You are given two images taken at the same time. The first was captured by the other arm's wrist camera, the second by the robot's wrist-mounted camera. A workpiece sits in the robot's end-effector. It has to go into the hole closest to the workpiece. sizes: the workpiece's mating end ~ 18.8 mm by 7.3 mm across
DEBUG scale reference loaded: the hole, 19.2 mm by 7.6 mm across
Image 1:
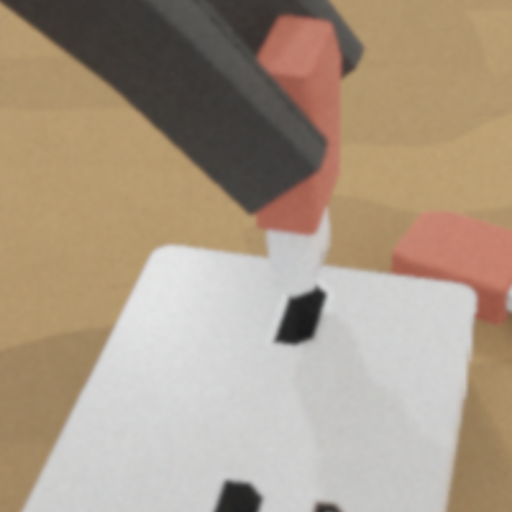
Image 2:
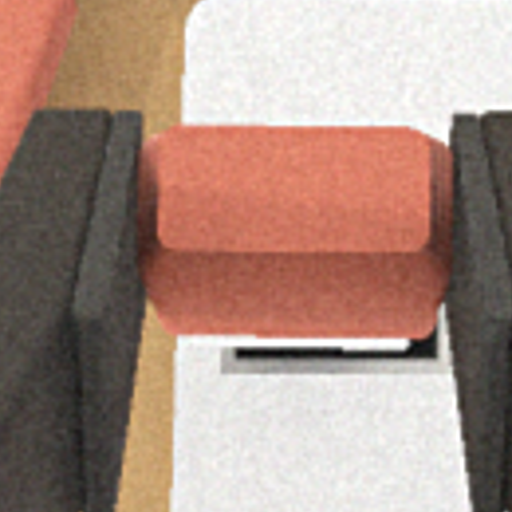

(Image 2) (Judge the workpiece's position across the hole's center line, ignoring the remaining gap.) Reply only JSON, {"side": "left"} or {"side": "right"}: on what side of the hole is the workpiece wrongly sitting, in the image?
{"side": "left"}
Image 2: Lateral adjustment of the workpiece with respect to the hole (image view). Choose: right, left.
Right
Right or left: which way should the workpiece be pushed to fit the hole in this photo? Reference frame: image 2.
It should be pushed to the right.
